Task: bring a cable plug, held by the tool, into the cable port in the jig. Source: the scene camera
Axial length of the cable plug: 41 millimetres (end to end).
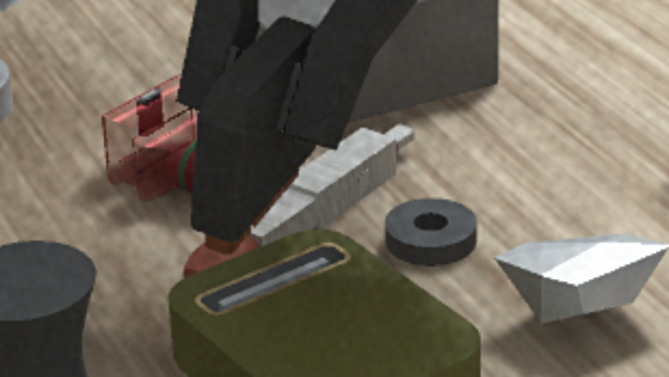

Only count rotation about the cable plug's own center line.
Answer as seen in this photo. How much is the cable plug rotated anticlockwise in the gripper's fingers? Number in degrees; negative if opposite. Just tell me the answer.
-5
